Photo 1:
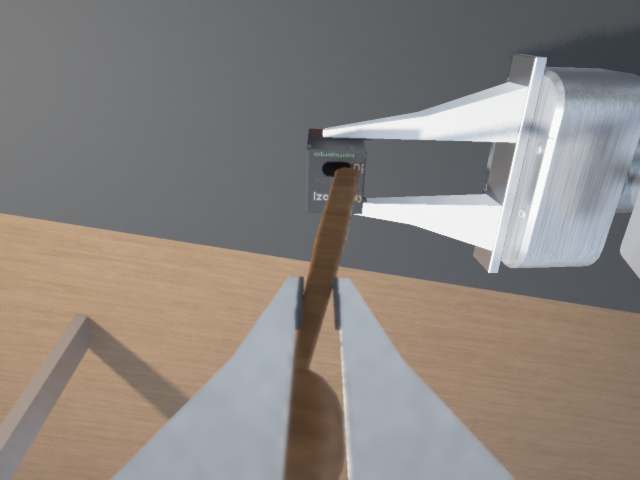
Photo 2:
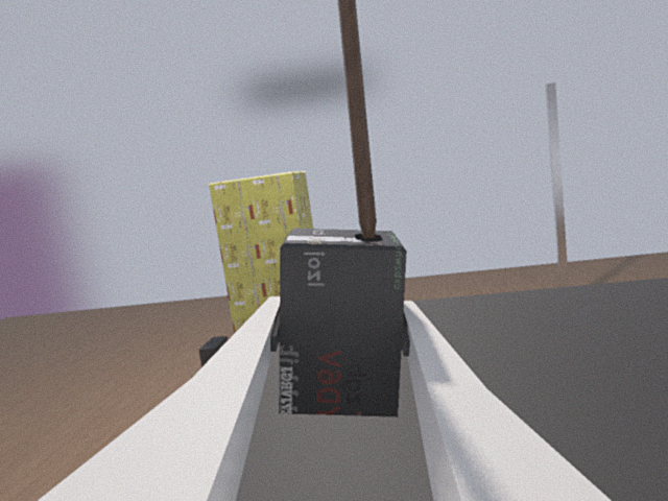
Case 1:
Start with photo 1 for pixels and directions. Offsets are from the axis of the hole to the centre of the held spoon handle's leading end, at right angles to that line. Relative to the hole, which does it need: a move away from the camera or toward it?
toward

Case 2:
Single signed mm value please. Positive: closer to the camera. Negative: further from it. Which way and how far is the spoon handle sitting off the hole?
-1.1

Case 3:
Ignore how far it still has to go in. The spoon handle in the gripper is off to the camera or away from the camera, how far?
Away from the camera, 1.1 mm.

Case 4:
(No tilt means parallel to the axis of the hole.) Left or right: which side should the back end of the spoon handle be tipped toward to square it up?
Right

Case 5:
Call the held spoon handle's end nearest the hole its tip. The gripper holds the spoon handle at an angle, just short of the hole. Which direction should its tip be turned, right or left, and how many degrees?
Left, 9 degrees

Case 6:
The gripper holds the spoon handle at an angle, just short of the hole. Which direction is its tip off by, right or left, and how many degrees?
Right, 9 degrees

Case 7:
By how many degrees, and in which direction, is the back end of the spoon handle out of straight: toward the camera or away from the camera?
6°, away from the camera

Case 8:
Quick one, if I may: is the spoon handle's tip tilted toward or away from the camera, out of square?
Toward

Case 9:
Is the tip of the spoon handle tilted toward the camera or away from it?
toward

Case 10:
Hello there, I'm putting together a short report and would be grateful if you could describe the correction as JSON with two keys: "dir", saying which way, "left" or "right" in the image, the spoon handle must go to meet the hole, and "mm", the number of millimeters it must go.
{"dir": "left", "mm": 5.1}

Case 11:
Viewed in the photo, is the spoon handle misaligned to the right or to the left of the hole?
Right
